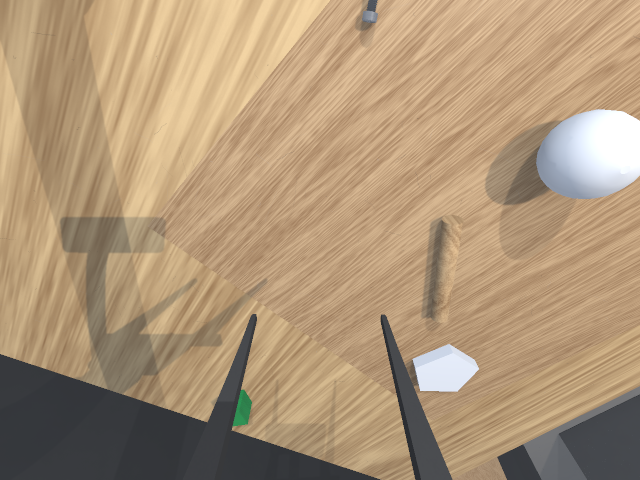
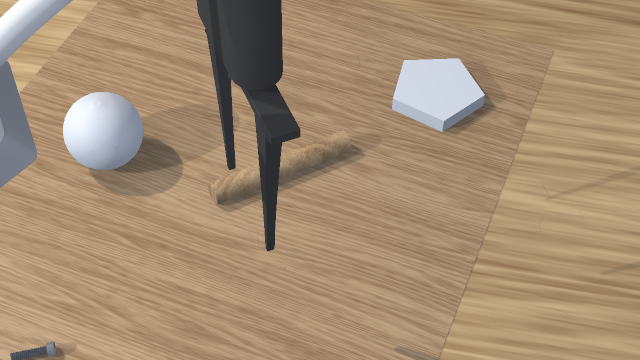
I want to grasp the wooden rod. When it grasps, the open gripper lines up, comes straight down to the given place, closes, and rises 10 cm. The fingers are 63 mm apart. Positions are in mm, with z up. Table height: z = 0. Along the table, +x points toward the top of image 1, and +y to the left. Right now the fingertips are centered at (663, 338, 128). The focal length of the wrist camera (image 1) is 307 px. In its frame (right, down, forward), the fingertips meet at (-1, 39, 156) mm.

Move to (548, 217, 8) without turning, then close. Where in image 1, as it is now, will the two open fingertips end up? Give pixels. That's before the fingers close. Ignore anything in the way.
(405, 311) and (465, 312)

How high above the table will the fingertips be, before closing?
8 mm

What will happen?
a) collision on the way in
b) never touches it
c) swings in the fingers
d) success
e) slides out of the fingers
d

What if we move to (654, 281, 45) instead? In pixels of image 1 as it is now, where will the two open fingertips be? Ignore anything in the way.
(352, 244) and (435, 244)

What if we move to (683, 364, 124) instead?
(198, 279) and (328, 280)

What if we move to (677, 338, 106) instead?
(260, 267) and (376, 267)

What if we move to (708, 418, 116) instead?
(76, 226) and (212, 227)

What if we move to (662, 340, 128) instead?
(252, 317) and (376, 317)

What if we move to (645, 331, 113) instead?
(276, 318) and (384, 318)

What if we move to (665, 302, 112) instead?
(325, 291) and (439, 291)

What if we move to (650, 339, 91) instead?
(266, 287) and (365, 287)
